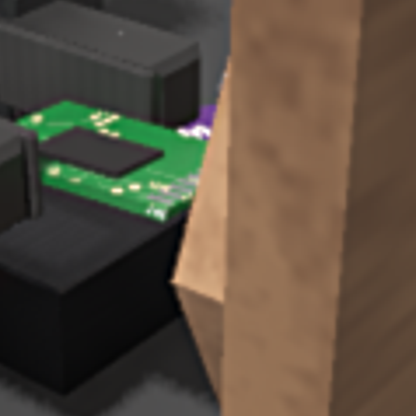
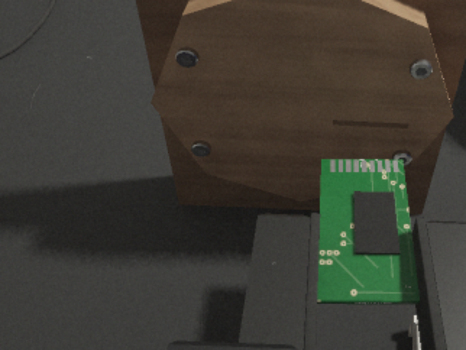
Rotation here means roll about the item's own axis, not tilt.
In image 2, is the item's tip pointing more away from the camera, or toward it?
Away
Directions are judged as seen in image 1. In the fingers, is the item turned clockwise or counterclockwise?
Clockwise
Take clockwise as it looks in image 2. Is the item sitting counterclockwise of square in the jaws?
Yes
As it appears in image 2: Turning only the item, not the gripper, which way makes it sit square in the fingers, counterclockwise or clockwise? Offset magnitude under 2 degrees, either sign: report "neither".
Clockwise
